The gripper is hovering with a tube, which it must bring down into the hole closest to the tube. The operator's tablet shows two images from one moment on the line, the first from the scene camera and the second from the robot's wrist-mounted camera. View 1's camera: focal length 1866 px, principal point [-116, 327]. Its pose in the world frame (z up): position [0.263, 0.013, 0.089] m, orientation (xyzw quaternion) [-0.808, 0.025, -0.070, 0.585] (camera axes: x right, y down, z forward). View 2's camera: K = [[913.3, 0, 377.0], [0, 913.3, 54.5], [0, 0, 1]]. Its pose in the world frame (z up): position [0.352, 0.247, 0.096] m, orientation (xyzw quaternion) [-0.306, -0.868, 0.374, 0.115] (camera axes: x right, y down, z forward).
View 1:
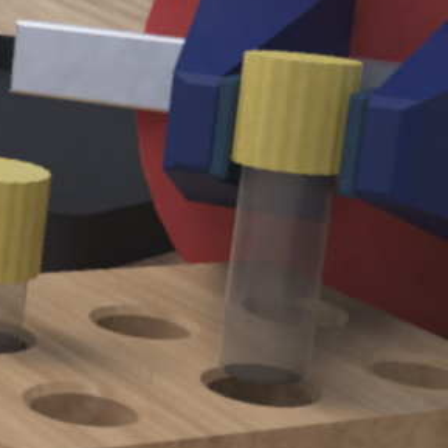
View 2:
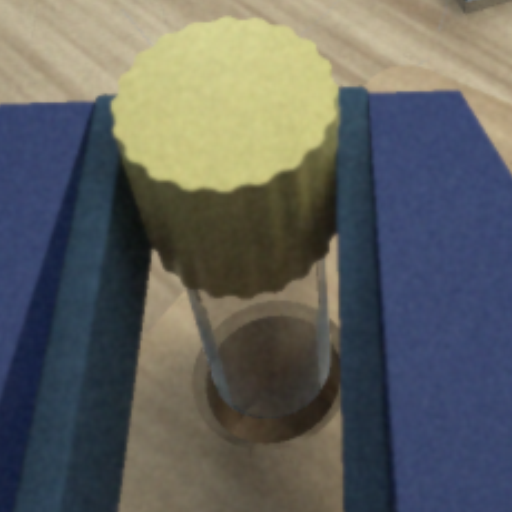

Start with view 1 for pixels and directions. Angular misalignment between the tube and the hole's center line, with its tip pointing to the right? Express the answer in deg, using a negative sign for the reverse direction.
1.2

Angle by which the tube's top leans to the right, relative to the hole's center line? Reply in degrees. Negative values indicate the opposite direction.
-1.2

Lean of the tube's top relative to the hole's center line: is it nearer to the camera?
No

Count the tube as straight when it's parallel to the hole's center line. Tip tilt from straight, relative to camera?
4.5° toward the camera.
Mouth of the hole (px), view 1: [260, 386]
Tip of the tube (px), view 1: [261, 373]
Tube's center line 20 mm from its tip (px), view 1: [284, 203]
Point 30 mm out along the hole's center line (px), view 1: [300, 132]
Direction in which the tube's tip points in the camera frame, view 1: [-0.08, 0.97, 0.23]
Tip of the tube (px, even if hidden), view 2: [271, 363]
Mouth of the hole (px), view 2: [272, 370]
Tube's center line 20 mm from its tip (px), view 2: [251, 245]
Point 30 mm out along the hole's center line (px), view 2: [222, 151]
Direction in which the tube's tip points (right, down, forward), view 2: [-0.01, 0.67, 0.74]
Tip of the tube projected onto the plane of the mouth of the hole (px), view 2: [273, 371]
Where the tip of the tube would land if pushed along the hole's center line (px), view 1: [259, 385]

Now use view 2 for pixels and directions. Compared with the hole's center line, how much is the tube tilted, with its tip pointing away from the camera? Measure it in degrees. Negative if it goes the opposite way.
4.5

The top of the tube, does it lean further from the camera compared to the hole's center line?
No

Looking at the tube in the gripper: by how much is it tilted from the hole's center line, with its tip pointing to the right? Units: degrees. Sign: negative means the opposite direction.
-1.2
